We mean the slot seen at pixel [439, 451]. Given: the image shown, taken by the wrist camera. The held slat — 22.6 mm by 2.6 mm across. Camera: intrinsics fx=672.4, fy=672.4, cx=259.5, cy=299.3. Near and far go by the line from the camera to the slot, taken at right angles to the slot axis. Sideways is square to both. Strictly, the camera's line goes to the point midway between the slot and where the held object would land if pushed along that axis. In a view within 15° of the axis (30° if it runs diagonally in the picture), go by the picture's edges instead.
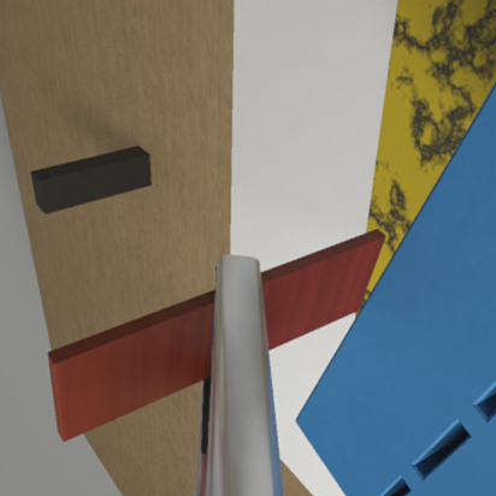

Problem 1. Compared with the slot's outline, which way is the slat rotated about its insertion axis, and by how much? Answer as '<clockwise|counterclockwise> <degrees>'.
counterclockwise 8

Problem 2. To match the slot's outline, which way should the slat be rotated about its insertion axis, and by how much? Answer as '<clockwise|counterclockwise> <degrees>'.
clockwise 8

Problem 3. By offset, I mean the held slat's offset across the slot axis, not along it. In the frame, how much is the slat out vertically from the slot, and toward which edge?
41.5 mm, toward the top edge

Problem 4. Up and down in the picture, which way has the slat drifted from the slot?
Up

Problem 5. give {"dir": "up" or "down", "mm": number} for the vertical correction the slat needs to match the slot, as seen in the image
{"dir": "down", "mm": 41.5}
